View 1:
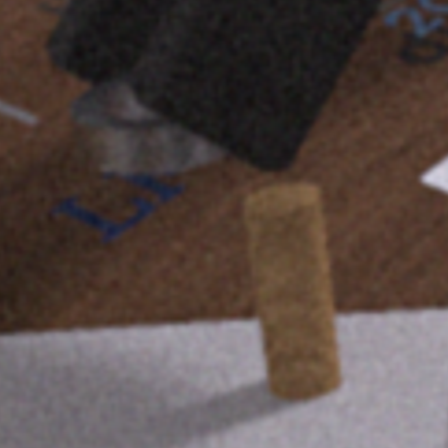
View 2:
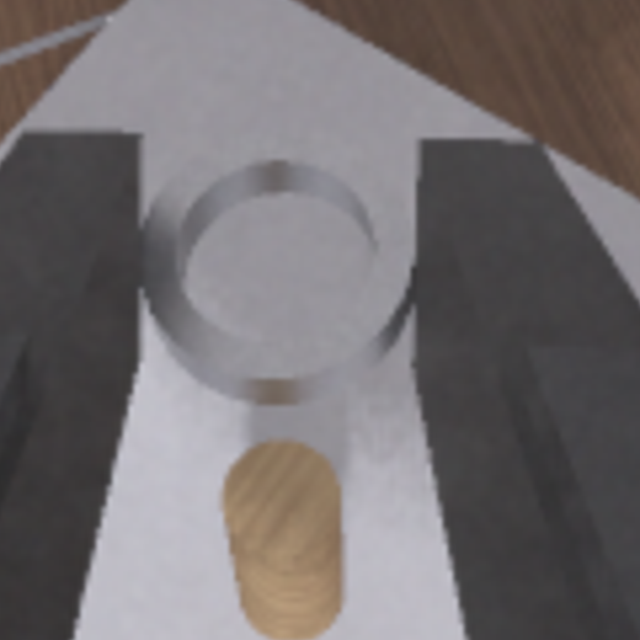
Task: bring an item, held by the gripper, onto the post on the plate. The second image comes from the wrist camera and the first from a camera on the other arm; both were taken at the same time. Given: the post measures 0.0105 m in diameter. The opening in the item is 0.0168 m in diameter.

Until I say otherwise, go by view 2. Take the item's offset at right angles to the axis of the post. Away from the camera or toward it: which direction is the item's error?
Away from the camera.
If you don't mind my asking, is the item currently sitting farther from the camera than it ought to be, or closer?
farther
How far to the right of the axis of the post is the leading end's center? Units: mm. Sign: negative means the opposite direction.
1.8
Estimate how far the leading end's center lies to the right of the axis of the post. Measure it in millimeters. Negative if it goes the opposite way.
1.8
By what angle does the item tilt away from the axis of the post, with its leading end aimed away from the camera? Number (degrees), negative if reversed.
-1
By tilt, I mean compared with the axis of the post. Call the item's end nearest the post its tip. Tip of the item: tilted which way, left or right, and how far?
3° to the right
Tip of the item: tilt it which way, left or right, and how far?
3° to the left
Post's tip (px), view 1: (281, 197)
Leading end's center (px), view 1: (165, 140)
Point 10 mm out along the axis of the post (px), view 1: (273, 126)
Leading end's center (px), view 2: (281, 279)
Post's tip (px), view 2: (281, 497)
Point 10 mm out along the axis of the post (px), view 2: (276, 457)
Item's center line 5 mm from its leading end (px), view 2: (276, 253)
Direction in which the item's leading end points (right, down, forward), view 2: [0.10, 0.55, 0.83]
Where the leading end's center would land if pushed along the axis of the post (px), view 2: (286, 334)
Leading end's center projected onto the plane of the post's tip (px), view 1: (177, 227)
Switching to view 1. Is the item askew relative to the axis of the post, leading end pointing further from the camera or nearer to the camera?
Further
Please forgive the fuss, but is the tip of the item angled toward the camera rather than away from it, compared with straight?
No
